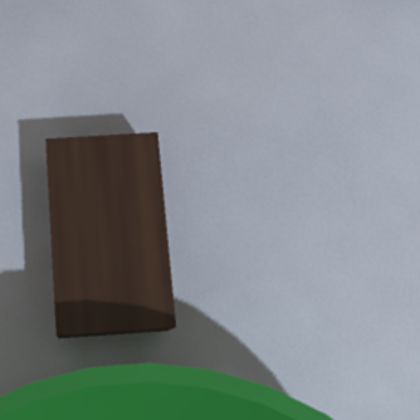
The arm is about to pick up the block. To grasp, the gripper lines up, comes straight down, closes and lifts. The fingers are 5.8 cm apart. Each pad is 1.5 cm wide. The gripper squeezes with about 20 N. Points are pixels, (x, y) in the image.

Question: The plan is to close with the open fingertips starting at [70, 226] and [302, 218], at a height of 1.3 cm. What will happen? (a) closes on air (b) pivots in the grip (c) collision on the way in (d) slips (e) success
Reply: c
